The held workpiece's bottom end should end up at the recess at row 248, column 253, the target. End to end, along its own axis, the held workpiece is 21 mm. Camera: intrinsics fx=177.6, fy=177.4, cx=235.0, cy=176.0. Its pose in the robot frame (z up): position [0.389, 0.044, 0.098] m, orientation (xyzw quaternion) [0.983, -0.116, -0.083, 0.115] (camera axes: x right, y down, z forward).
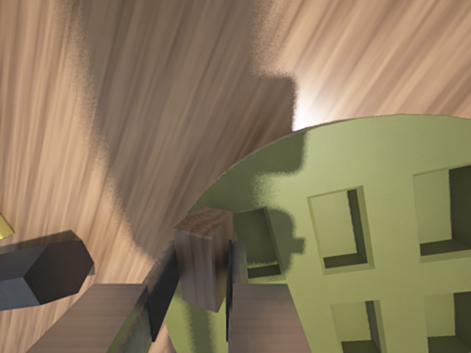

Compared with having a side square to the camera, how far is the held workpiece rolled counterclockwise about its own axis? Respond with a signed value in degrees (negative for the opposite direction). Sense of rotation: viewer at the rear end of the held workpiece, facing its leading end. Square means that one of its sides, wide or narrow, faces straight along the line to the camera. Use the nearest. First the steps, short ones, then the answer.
Across its leading end, its midline runs from (204, 237) to (232, 244)
Square to the camera, that would run from (205, 231) to (230, 250)
So it's rolled about 31° counterclockwise
Final answer: 31
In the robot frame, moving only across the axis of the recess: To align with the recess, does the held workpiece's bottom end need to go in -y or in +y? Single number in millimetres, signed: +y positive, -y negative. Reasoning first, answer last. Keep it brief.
Move right ≈ 19.0 mm, along [0.91, -0.42, 0.00]
Move away from the camera ≈ 2.1 mm, along [-0.42, -0.91, 0.00]
y: 19.0 × -0.42 + 2.1 × -0.91 = -9.9 mm
Final answer: -9.9
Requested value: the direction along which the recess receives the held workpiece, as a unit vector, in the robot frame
[0.00, 0.00, -1.00]
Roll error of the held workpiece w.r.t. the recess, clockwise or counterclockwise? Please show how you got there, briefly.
Across its leading end, its midline runs from (204, 237) to (232, 244)
Matched to the recess, that would run from (204, 241) to (232, 240)
So it's rolled about 16° clockwise
Final answer: clockwise
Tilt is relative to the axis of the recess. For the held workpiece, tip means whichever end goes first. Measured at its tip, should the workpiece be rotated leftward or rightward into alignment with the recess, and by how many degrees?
Leftward, 11°
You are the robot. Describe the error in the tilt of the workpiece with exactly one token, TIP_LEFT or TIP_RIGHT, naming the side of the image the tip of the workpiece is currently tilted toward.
TIP_RIGHT
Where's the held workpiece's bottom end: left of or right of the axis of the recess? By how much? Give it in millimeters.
19.0 mm left
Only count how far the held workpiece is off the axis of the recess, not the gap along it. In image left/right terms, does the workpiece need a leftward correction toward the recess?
No
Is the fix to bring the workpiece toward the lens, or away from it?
Away from the lens, 2.1 mm.
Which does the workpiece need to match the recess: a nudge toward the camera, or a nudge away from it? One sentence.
It needs a nudge away from the camera.
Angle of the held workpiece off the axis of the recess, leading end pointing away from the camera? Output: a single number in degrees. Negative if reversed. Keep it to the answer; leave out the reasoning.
-6
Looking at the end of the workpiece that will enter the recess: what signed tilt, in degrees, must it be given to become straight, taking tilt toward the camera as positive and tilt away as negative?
-6°
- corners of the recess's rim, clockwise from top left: (224, 217), (263, 209), (281, 277), (245, 282)
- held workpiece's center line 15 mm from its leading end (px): (203, 262)
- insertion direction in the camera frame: [0.14, -0.25, 0.96]
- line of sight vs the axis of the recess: 36°
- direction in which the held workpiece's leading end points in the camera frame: [0.34, -0.29, 0.89]
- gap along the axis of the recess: 4.3 mm
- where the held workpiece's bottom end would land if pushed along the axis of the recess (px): (219, 236)
